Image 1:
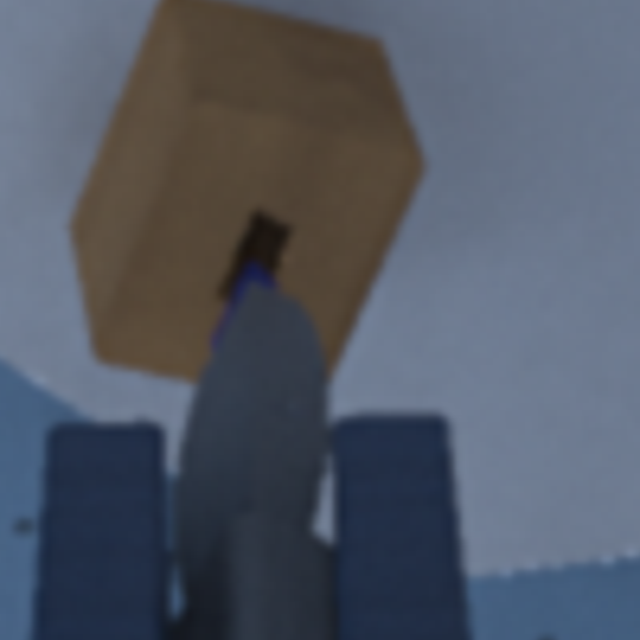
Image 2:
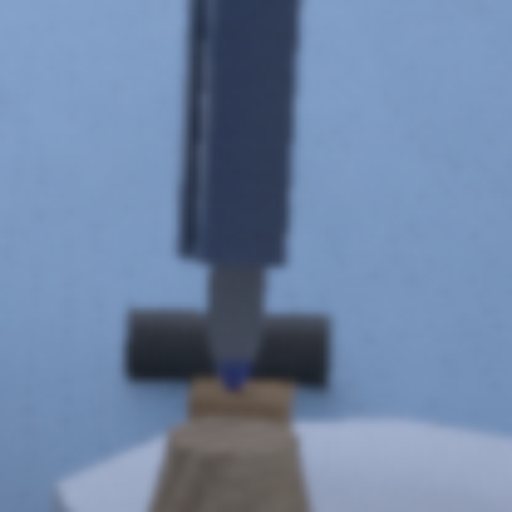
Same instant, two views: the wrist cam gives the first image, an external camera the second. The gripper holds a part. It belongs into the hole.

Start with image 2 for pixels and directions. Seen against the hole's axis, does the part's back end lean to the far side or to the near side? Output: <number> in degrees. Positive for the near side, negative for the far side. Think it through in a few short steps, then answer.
If it were straight, the part would be seen about 75° from end-on
It's seen about 84° from end-on
Its back end leans 84 - 75 = 9° to the far side, so its tip points to the near side
Final answer: -9

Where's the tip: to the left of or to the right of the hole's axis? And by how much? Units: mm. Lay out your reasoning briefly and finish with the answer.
Tip at (231, 389), hole at (241, 392)
Gap along the axis ≈ 0.2 mm
Pushed straight in, it lands at (231, 391)
Its miss has a component of 9.4 px left
Scale that way ≈ 6.65 px/mm
Offset = 9.4 / 6.65 = 1.4 mm
Final answer: Left, 1.4 mm
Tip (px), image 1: (247, 286)
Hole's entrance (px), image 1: (258, 259)
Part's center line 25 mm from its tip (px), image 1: (252, 604)
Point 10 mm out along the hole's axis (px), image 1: (291, 382)
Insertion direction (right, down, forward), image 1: [-0.17, -0.49, 0.86]
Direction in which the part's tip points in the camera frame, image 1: [-0.03, -0.45, 0.89]
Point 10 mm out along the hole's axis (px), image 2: (243, 326)
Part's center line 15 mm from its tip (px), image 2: (236, 289)
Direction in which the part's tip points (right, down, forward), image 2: [-0.03, 0.98, 0.19]
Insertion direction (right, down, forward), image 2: [0.00, 0.94, 0.33]
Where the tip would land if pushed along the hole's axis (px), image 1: (247, 283)
